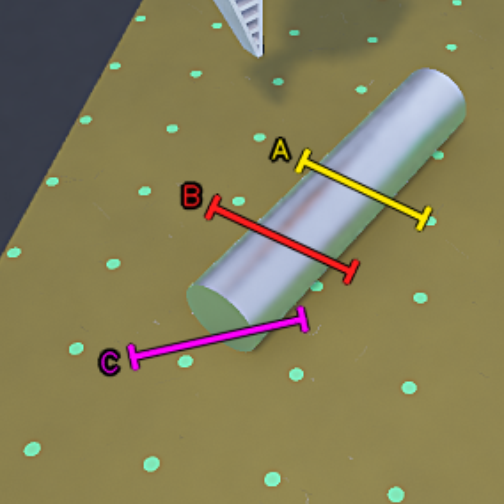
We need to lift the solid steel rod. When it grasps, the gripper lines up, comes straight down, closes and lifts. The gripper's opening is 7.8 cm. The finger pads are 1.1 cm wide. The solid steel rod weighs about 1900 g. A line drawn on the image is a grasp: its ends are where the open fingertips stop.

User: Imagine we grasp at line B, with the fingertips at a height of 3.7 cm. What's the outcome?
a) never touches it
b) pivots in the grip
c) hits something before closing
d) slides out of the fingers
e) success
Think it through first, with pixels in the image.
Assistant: Open fingertips: [212, 207] and [351, 271]
Way in: clear.
The fingers overlap it by 0.3 cm from their tips.
They meet a corner or a slope.
That's too steep for friction to hold.
Answer: d
